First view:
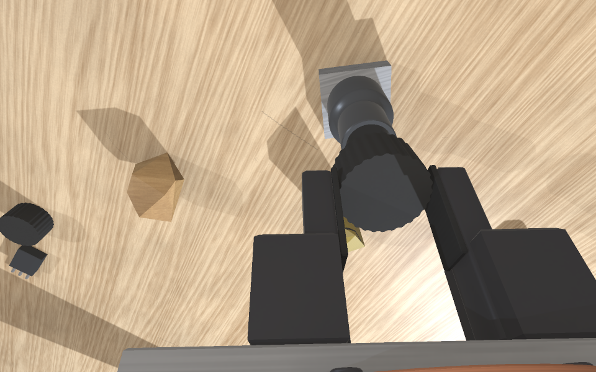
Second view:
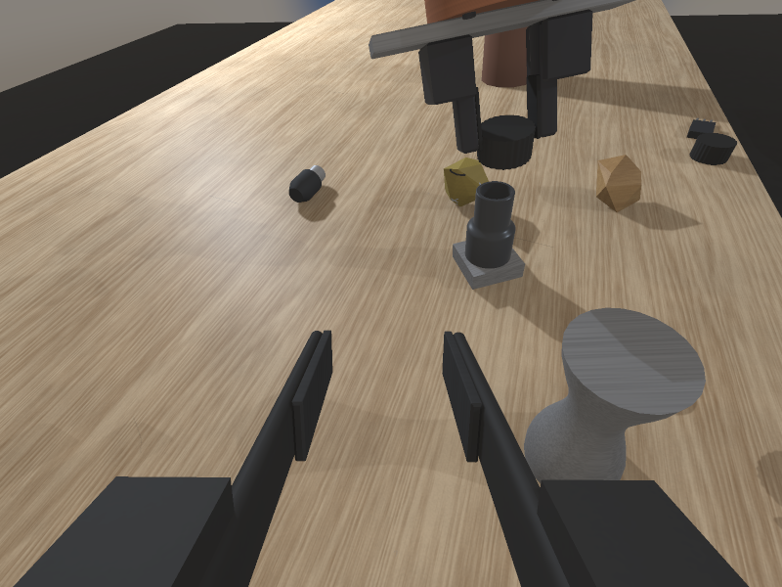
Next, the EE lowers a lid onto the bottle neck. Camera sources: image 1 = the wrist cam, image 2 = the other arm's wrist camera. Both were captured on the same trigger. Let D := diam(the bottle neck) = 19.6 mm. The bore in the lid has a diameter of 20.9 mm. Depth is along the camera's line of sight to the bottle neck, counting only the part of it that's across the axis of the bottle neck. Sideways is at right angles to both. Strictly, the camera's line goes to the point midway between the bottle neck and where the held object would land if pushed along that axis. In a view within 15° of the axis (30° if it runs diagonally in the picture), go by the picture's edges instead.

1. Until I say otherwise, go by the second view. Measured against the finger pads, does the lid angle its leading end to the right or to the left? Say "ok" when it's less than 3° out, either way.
ok
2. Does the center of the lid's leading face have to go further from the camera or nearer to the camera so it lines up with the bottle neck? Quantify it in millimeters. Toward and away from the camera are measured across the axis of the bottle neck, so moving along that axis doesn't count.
further, 0.3 mm
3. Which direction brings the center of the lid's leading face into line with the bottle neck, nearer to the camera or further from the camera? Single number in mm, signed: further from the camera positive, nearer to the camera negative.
0.3
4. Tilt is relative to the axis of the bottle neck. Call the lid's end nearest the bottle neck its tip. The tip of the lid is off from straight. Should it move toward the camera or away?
toward
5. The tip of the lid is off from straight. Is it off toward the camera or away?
away
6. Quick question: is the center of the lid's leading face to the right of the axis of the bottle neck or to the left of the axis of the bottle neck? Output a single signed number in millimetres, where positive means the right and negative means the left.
1.9
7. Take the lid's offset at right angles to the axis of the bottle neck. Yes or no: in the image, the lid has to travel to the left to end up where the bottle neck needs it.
Yes
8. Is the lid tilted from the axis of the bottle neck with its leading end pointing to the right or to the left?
right
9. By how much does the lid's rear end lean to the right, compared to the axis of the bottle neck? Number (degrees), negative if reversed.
-3
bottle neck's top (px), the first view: (369, 145)
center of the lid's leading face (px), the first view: (373, 170)
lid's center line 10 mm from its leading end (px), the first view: (381, 188)
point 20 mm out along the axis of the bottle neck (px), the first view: (378, 175)
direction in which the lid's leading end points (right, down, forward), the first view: [-0.01, -0.52, 0.85]
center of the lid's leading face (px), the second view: (503, 155)
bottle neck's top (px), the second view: (495, 190)
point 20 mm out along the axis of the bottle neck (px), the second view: (500, 153)
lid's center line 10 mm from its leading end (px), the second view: (505, 135)
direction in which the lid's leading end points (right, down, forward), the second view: [0.14, 0.66, 0.74]
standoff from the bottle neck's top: 19.3 mm
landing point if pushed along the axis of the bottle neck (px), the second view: (499, 191)
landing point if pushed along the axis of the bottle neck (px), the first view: (364, 142)
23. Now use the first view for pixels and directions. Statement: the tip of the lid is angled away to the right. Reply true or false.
false
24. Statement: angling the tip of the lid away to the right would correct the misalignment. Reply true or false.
true
